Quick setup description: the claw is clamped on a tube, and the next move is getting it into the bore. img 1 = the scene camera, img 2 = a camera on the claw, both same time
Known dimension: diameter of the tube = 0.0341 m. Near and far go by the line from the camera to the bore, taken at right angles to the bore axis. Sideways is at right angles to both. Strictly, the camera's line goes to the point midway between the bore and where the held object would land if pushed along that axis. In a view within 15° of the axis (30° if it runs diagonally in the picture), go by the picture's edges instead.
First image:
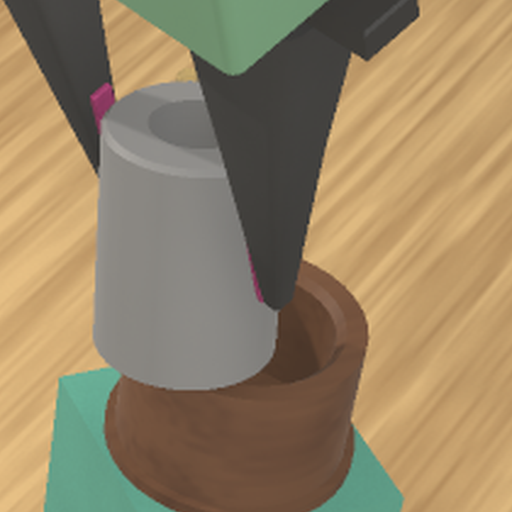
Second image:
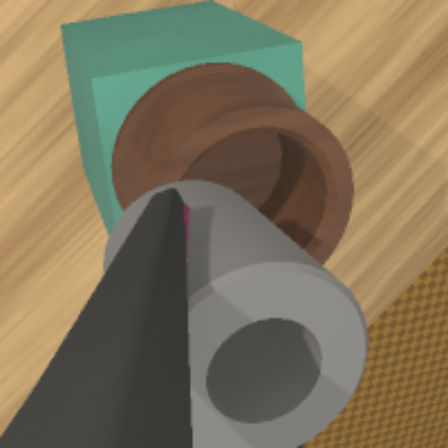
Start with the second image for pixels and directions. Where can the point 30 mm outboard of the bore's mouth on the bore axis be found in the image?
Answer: (318, 282)
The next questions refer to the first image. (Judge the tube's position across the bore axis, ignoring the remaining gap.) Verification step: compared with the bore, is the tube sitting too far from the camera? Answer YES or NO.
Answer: NO
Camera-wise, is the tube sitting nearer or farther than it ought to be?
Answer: nearer
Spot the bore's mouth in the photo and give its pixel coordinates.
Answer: (249, 320)
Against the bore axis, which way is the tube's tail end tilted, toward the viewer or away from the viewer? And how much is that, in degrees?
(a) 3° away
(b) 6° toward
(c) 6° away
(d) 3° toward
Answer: c
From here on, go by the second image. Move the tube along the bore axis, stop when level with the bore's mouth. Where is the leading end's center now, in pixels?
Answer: (182, 252)
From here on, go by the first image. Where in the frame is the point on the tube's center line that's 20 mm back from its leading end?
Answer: (189, 246)
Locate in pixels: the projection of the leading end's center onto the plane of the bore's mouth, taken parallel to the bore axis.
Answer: (181, 353)
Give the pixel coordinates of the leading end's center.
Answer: (183, 337)
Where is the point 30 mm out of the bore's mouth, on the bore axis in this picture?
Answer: (271, 195)
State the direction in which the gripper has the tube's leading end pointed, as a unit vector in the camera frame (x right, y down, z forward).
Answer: [-0.01, 0.83, 0.56]
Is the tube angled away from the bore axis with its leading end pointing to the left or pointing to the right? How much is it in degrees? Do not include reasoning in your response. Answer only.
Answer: 5° right
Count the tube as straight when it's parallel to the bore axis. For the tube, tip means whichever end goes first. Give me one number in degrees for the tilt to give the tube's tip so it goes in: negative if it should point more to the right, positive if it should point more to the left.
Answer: +5°
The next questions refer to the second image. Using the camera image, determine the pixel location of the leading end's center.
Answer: (187, 261)
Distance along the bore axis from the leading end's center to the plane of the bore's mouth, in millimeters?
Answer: 3.9 mm
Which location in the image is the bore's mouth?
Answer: (256, 212)
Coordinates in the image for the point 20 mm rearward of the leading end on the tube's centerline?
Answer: (215, 302)
